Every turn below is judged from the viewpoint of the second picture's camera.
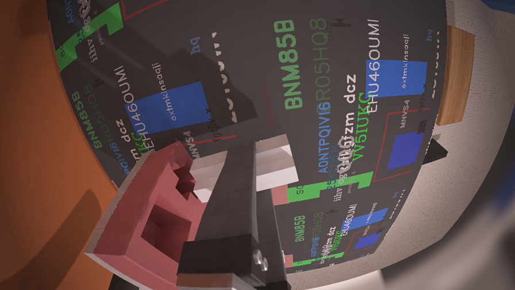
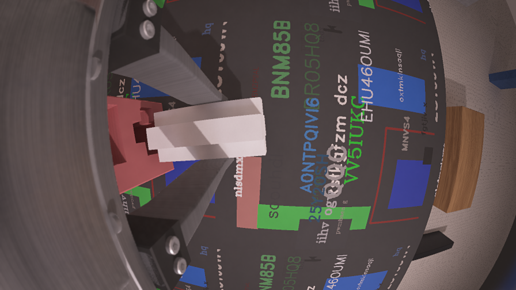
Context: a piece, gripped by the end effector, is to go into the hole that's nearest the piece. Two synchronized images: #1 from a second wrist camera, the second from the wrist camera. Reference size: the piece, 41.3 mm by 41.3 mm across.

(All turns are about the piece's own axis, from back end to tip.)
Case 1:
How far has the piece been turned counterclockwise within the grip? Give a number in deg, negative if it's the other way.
1
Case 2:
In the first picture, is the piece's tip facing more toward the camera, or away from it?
away
